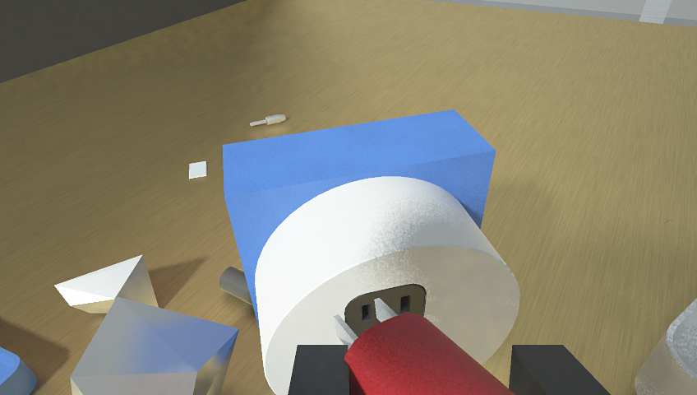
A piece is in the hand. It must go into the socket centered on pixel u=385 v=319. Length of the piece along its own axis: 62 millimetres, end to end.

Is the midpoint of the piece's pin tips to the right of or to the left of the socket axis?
Left
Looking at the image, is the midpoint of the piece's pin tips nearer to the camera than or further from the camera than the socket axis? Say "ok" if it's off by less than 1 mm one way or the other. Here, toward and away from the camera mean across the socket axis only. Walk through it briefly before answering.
Tip at (359, 330), socket at (385, 319)
Gap along the axis ≈ 10.6 mm
Pushed straight in, it lands at (350, 301)
Its miss has a component of 28.2 px nearer to the camera
Scale that way ≈ 1.98 px/mm
Offset = 28.2 / 1.98 = 14.2 mm
Final answer: Nearer
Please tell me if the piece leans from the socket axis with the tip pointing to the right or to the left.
Left
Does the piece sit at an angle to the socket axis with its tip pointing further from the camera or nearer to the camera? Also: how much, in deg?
Further, 14°
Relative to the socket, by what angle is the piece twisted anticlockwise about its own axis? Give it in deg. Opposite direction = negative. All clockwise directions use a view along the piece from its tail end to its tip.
-1
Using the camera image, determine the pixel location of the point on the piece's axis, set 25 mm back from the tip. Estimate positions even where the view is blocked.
(409, 388)
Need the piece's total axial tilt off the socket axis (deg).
22°
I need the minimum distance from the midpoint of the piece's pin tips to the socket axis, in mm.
16.7 mm
